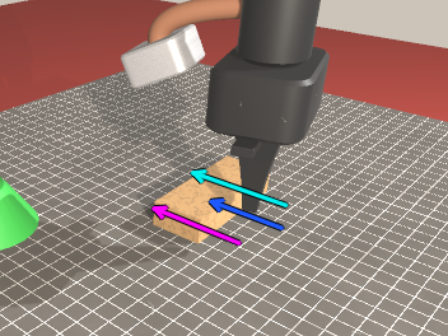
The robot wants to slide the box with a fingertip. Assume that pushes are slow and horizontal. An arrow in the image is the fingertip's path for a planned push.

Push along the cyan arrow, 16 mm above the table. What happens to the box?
It slides, and turns counterclockwise by about 50° (seen from above).
